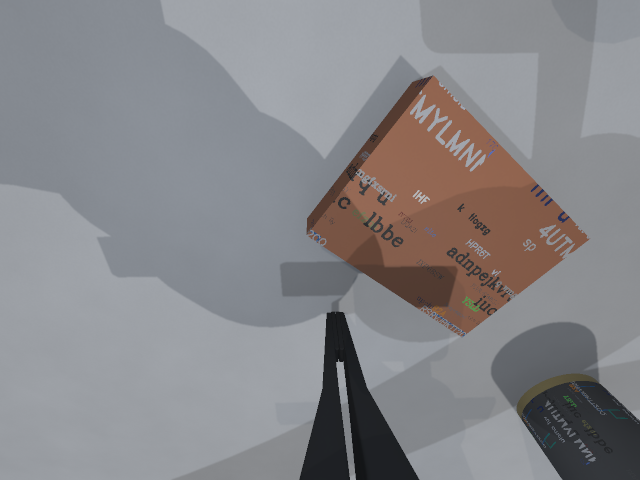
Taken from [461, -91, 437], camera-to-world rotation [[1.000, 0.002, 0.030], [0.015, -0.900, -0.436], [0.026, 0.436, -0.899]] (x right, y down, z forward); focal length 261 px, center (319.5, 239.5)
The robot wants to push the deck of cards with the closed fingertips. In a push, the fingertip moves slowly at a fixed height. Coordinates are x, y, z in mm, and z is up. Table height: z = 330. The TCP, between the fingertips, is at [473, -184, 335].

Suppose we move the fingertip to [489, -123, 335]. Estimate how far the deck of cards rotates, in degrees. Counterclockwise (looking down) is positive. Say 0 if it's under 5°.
-30

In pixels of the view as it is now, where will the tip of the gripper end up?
[379, 201]

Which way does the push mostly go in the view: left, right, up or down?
up

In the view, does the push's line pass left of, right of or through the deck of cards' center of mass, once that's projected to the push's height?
Left of it
